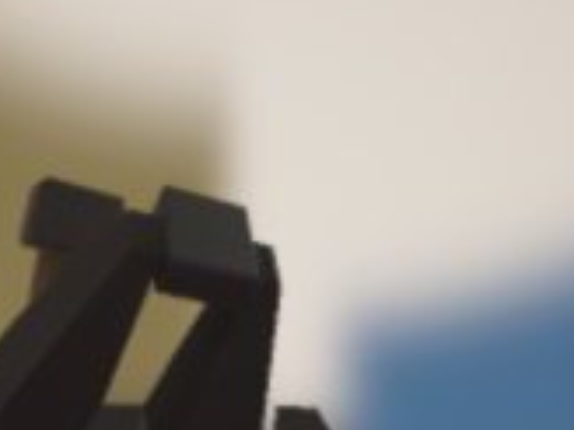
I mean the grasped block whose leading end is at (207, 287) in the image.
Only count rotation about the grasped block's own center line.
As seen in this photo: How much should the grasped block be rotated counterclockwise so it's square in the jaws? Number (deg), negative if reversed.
0.0
